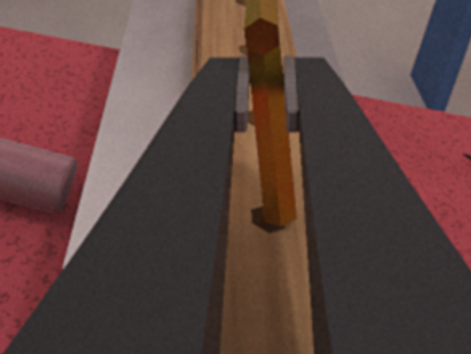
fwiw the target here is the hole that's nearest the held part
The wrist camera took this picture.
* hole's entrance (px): (267,218)
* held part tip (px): (280,216)
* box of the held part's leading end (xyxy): [266, 207, 294, 226]
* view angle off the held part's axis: 57°
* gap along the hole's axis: 0.14 cm
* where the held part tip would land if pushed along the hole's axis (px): (279,221)
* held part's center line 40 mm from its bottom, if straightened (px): (330,51)
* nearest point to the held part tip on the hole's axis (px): (269,213)
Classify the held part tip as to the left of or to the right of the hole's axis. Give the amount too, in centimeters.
right, 0.25 cm
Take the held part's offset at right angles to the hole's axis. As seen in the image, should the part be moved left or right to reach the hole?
Left
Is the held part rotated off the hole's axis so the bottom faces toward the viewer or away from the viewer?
toward
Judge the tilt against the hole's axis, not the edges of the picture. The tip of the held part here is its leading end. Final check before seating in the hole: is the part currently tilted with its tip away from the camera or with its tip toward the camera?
It is tilted with its tip 3° toward the camera.
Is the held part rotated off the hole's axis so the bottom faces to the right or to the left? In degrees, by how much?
right, 21°
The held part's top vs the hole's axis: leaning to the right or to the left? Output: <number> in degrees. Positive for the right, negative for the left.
-21
